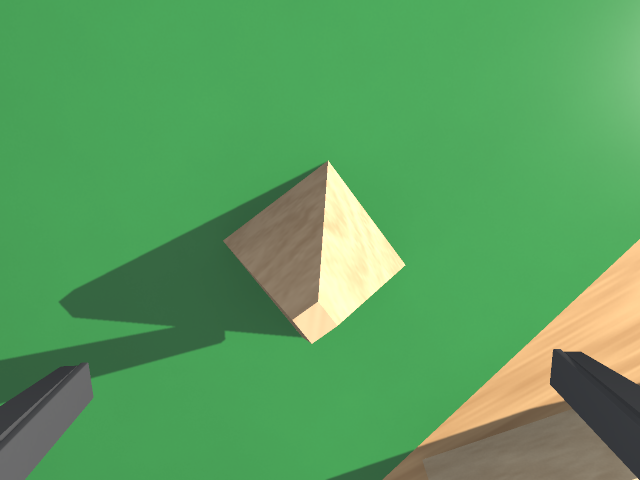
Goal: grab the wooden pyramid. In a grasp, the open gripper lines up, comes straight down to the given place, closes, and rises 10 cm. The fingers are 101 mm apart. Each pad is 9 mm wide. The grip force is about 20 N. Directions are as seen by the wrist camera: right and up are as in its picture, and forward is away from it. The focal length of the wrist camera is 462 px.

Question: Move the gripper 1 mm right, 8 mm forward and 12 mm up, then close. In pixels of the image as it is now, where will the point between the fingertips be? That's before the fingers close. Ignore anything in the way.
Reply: [325, 313]

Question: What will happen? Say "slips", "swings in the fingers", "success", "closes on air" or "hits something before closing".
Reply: success
